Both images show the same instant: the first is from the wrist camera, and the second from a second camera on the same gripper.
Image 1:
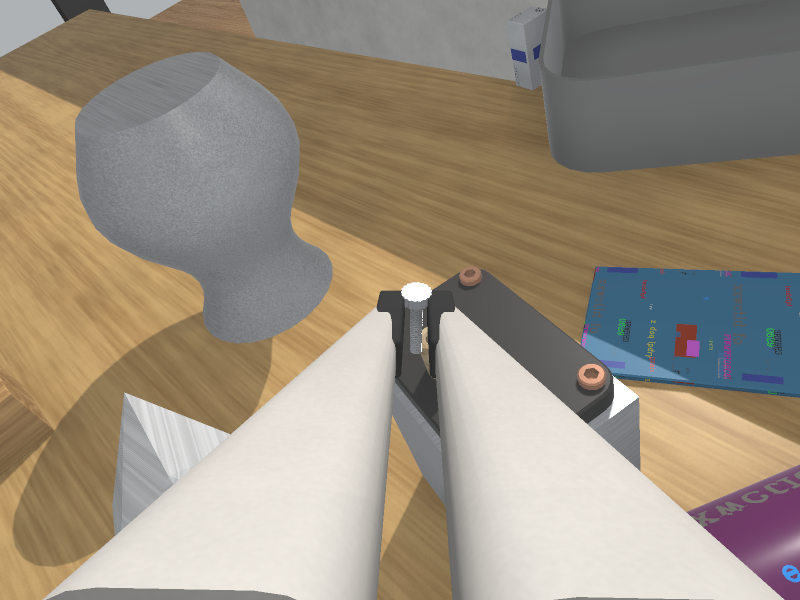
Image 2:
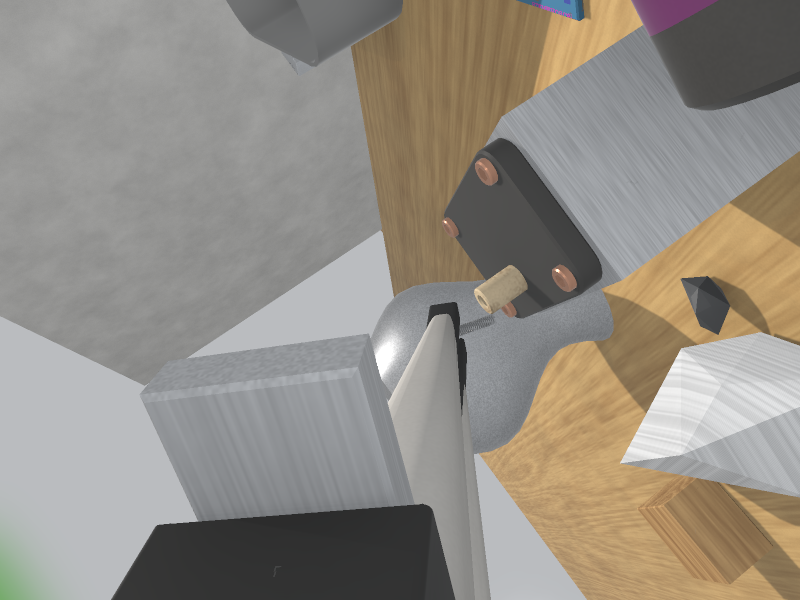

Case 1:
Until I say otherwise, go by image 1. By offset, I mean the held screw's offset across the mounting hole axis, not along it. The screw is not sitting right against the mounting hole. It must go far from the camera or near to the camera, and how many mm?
Far from the camera, by 2.8 mm.

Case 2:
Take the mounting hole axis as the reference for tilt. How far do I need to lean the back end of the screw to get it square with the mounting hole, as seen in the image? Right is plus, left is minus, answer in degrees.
-16°

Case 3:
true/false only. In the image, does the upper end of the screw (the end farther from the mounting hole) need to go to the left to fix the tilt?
true

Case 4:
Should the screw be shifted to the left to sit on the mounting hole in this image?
No

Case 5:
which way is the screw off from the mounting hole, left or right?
left
